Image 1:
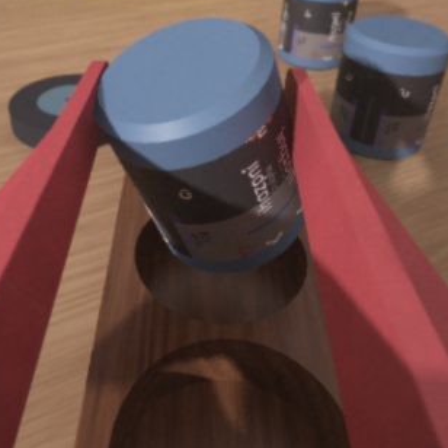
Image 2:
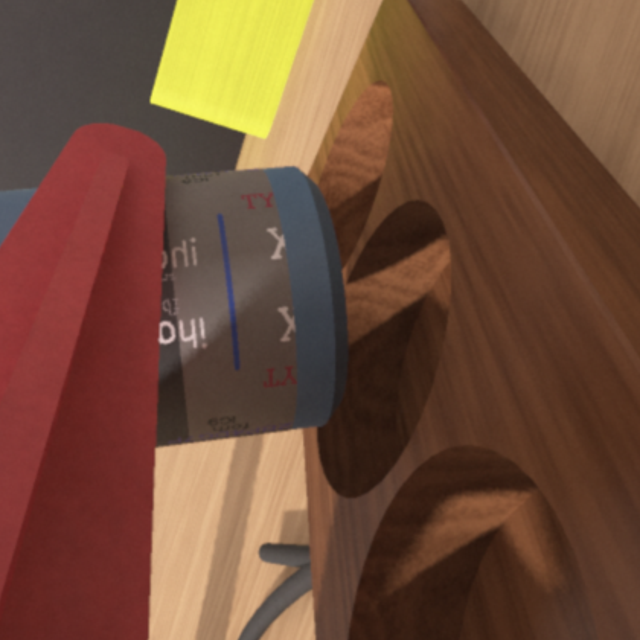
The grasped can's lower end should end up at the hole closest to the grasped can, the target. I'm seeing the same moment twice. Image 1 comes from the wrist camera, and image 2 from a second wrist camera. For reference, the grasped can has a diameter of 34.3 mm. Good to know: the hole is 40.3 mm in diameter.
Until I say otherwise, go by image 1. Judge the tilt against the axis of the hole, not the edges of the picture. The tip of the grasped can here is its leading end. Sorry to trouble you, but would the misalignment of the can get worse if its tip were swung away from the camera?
Yes
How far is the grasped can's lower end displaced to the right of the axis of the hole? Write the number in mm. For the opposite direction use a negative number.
3
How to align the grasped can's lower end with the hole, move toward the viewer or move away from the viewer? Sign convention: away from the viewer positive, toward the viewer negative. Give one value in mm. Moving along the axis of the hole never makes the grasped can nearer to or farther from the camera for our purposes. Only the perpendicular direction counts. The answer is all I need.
-4
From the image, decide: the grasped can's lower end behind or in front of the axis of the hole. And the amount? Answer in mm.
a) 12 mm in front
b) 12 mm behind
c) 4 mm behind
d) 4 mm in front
c
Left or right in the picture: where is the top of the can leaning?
Left
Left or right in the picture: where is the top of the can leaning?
Left
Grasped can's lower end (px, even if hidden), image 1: (235, 211)
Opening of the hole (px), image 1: (220, 250)
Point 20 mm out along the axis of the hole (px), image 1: (226, 182)
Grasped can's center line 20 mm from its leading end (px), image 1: (211, 152)
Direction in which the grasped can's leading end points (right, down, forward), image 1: [0.30, 0.72, 0.63]
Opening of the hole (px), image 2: (372, 344)
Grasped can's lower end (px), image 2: (318, 294)
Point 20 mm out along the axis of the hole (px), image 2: (230, 306)
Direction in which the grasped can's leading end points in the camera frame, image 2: [0.99, -0.10, 0.11]
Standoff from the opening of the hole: 9 mm
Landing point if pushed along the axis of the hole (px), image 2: (378, 311)
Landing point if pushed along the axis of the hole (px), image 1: (232, 240)
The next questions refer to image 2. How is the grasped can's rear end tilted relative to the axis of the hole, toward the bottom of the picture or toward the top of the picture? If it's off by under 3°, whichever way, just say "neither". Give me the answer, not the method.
Down
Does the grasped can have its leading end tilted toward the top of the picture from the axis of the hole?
Yes
